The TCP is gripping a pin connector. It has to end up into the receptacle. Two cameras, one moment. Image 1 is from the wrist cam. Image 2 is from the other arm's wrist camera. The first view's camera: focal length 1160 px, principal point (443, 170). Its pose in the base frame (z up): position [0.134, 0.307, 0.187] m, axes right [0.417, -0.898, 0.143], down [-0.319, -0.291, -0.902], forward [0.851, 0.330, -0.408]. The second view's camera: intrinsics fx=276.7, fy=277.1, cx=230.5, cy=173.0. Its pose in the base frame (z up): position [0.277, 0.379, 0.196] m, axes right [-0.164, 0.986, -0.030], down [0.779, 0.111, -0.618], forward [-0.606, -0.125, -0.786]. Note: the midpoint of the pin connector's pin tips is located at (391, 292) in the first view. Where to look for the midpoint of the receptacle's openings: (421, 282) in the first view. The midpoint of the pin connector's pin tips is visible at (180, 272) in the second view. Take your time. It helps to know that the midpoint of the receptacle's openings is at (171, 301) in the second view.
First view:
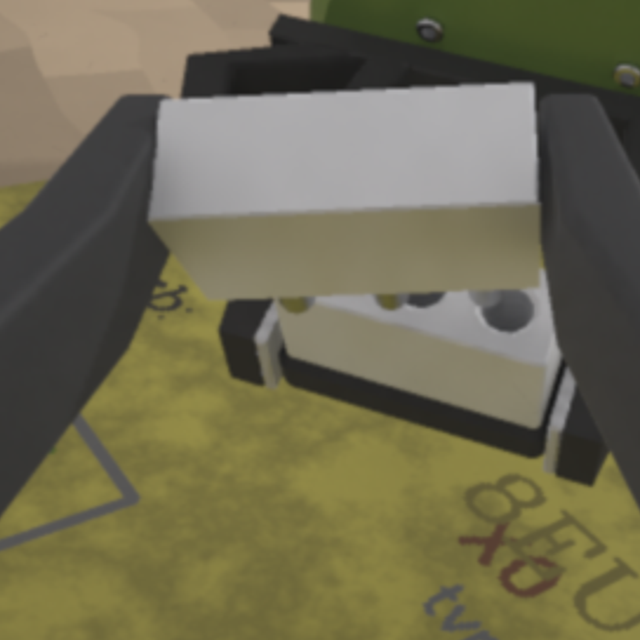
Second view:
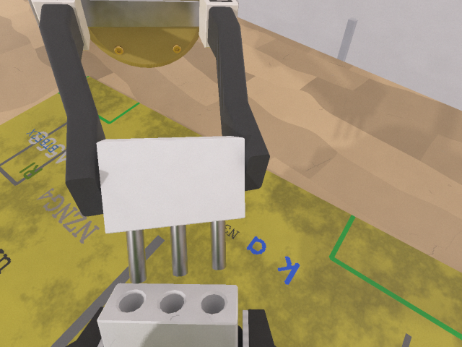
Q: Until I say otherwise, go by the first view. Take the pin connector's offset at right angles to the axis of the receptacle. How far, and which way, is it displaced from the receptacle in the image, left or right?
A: 3.9 mm left

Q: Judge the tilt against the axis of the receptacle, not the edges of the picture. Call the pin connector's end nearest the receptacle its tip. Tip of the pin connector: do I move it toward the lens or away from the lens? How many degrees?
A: Toward the lens, 11°

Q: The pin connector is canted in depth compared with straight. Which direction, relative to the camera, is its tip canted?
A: Away from the camera

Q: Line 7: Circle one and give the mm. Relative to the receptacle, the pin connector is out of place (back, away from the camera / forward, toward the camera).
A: Forward, toward the camera, 4.6 mm

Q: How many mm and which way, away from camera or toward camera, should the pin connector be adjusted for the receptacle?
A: 4.6 mm away from the camera.

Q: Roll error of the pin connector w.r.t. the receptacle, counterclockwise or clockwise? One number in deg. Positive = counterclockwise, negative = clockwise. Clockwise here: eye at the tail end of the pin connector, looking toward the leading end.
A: 18

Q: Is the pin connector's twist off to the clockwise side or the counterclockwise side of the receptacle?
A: counterclockwise
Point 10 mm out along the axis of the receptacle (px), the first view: (418, 240)
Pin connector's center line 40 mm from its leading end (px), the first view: (342, 150)
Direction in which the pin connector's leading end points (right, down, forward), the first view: [0.08, 0.44, 0.90]
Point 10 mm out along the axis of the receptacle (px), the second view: (168, 274)
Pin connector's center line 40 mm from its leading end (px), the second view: (173, 139)
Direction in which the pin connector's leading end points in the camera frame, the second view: [0.01, 0.98, 0.18]
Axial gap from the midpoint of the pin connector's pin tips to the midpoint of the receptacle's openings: 5.5 mm
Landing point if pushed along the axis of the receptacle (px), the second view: (181, 286)
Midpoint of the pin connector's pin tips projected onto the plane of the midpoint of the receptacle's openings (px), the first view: (393, 314)

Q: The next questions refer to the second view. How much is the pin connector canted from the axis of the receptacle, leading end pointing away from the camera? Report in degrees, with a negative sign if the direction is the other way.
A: -12

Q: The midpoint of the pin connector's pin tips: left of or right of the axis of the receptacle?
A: Right

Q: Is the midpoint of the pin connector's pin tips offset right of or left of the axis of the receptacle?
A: Right

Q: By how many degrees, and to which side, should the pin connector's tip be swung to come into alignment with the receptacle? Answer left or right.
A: 3 degrees, right

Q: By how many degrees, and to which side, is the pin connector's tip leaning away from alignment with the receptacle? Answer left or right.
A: 3 degrees, left
